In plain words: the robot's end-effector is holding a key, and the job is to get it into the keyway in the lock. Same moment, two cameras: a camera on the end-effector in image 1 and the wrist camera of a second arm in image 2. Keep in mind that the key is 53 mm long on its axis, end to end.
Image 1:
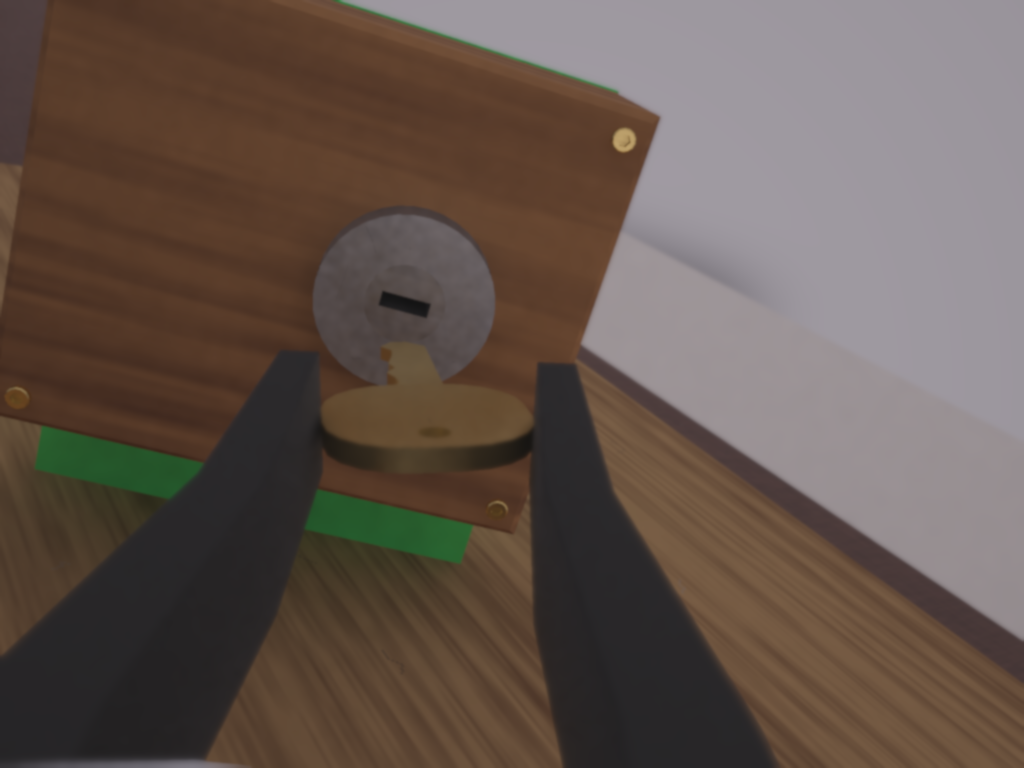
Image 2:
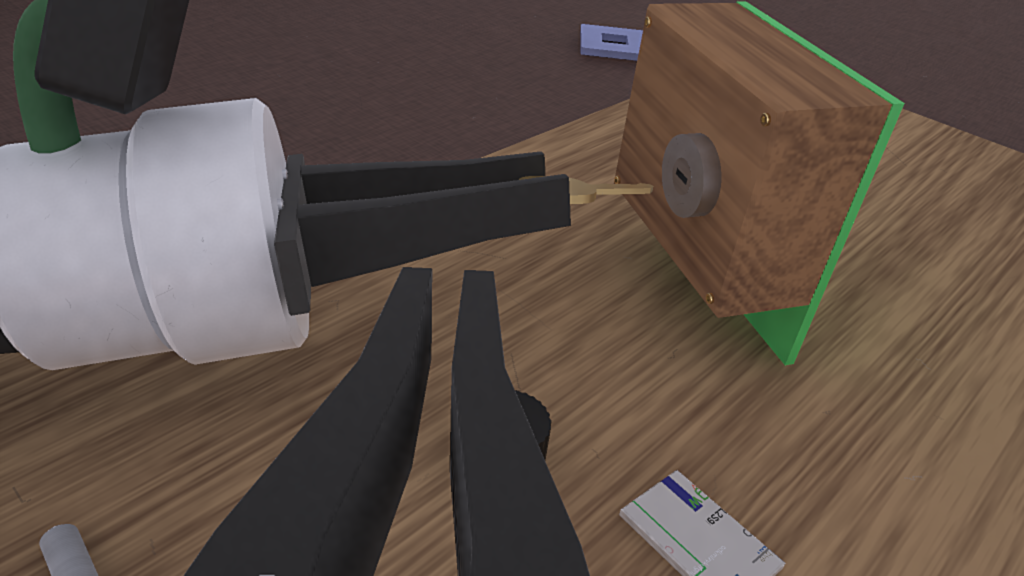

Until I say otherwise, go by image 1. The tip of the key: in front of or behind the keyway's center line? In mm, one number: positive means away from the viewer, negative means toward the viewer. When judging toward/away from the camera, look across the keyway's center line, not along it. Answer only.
3.8

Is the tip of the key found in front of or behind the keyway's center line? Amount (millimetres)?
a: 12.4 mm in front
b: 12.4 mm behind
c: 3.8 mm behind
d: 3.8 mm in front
c

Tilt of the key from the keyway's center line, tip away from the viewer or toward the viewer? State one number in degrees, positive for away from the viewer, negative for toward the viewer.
5.5

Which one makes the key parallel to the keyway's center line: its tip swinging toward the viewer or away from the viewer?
toward

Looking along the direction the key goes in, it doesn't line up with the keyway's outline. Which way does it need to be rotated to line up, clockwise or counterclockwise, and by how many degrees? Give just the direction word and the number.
clockwise 14.7

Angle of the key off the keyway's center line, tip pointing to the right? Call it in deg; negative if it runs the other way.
-5.7

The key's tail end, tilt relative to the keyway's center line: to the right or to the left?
right
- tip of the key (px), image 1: (397, 348)
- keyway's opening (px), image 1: (404, 304)
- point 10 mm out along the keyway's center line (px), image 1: (404, 322)
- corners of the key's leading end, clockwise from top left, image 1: (390, 341), (405, 341), (405, 354), (390, 354)
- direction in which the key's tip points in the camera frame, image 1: [-0.20, -0.27, 0.94]
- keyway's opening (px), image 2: (681, 176)
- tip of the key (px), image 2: (651, 187)
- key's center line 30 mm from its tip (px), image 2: (581, 189)
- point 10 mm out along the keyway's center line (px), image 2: (657, 178)
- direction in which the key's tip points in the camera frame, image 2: [0.91, -0.07, 0.40]
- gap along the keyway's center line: 11.9 mm
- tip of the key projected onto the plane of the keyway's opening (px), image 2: (679, 185)
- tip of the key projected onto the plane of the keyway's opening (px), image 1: (398, 325)
